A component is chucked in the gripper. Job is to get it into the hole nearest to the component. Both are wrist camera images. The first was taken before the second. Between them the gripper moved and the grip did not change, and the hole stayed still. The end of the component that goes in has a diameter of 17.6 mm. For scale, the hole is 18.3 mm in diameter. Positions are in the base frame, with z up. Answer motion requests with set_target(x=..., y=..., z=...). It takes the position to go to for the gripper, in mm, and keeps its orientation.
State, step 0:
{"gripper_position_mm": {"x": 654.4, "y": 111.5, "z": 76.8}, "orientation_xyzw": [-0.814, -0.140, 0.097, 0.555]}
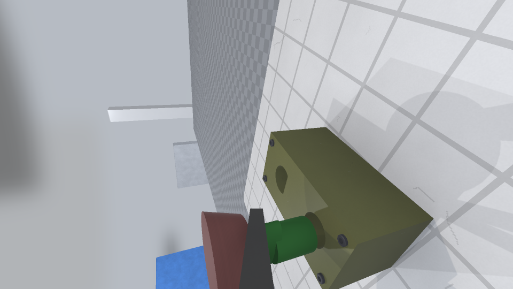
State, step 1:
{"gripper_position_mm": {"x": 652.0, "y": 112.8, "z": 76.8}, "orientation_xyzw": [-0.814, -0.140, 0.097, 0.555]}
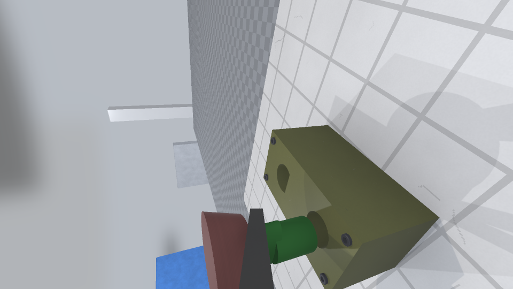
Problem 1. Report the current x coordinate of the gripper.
652.0

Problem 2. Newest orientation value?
[-0.814, -0.140, 0.097, 0.555]

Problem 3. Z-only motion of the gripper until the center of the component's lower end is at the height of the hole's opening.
set_target(x=652.0, y=112.8, z=72.2)
